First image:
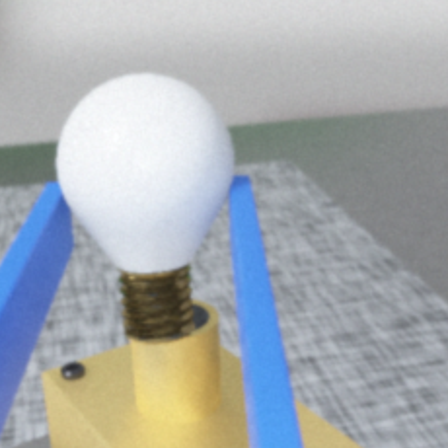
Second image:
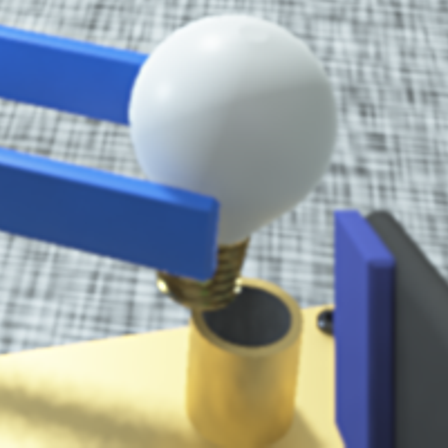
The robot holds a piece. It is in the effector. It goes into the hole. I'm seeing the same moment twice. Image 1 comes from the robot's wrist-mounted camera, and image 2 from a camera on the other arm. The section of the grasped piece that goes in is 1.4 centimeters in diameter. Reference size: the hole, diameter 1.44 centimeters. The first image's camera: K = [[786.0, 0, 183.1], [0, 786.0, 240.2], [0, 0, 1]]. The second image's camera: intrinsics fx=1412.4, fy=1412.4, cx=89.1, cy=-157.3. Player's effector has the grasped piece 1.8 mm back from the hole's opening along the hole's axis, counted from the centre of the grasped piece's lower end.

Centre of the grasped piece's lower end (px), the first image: (159, 331)
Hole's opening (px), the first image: (174, 317)
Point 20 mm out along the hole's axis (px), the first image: (168, 224)
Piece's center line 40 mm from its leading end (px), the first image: (143, 120)
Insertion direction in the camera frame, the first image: [0.05, 0.93, 0.37]
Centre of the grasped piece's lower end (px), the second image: (195, 282)
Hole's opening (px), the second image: (247, 315)
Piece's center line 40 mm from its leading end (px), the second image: (243, 77)
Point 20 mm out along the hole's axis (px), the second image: (256, 212)
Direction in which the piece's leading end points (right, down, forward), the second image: [-0.15, 0.90, 0.41]
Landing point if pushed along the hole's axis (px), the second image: (195, 291)
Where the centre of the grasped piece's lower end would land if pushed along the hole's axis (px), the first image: (159, 340)
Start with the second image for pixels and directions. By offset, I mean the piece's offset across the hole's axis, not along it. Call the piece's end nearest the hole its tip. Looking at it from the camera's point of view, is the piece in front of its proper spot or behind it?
behind
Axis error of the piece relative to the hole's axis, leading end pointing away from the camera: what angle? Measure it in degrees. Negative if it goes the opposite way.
0
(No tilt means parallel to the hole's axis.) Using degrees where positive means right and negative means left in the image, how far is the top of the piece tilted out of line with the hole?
7°
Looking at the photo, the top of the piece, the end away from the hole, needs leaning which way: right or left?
left
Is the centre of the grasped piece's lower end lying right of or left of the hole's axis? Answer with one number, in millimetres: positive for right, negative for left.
-8.5
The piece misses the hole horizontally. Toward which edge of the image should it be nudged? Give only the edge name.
right
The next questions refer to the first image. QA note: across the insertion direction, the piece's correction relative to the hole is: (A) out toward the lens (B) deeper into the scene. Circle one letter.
B
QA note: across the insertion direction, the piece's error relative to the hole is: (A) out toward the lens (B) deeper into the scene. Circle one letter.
A
